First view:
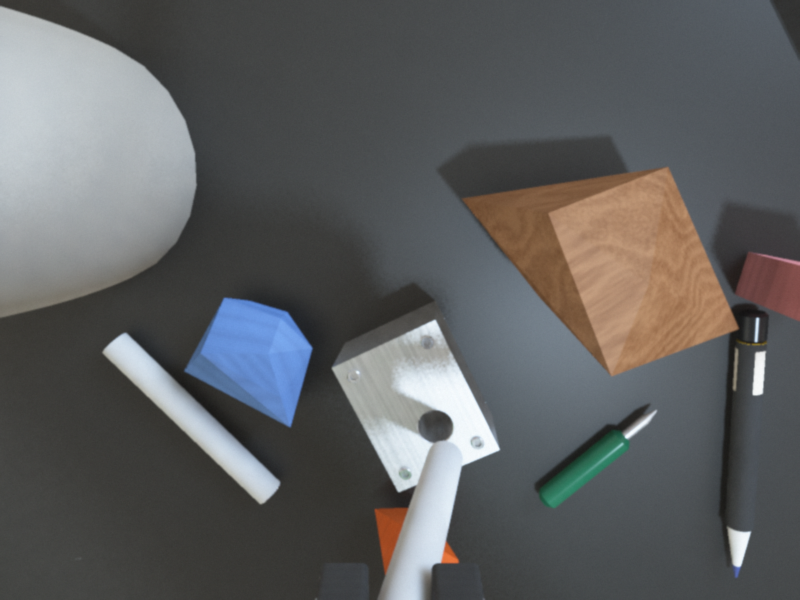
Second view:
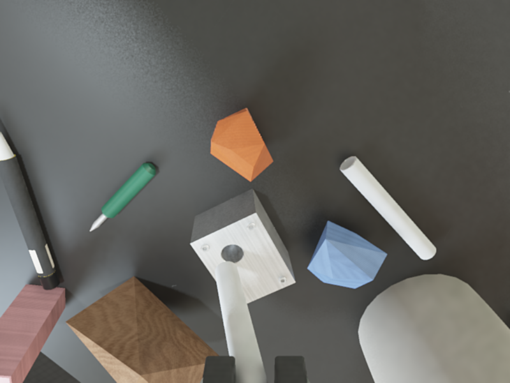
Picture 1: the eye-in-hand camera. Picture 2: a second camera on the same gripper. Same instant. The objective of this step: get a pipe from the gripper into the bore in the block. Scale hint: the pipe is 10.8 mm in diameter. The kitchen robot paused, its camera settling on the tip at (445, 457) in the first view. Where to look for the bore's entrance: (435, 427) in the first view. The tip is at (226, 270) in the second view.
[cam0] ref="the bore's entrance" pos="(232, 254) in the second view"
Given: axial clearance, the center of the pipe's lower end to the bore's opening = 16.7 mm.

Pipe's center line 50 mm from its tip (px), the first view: (416, 560)
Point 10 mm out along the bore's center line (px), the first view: (435, 440)
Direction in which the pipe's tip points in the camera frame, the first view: [0.20, -0.21, 0.96]
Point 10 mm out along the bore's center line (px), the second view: (232, 265)
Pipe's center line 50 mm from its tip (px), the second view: (244, 354)
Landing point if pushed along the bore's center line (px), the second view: (226, 251)
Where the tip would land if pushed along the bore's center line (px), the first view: (444, 433)

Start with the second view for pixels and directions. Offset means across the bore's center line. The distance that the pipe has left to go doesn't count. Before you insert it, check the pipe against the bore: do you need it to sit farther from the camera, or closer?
Farther

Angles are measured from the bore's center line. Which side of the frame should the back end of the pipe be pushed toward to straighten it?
Left

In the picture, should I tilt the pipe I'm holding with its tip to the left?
No
